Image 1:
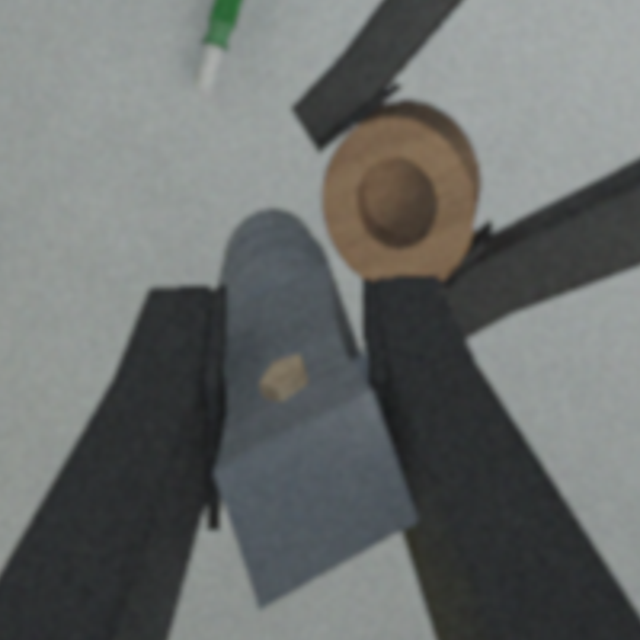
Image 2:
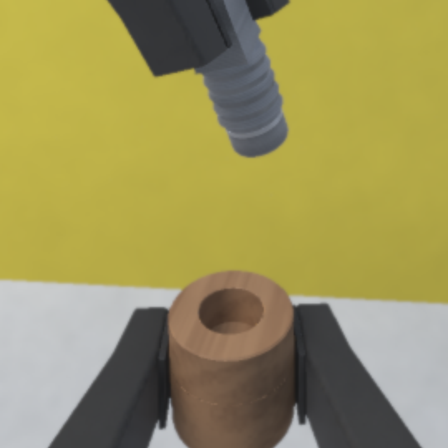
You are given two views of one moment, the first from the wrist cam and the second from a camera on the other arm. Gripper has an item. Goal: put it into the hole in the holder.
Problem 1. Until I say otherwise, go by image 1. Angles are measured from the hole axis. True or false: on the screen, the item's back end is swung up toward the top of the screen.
False
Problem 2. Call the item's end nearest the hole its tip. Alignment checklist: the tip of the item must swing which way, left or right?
right
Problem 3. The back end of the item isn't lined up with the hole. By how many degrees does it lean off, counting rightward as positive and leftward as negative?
+19°
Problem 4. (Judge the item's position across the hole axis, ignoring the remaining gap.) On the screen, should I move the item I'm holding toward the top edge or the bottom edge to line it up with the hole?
top
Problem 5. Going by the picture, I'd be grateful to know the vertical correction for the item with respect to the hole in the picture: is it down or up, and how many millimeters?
Up, 0.8 mm
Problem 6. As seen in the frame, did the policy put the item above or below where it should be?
Below
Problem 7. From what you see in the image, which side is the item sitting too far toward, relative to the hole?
The left
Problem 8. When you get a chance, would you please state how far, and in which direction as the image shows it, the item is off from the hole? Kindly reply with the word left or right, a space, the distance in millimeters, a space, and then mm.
left 15.8 mm
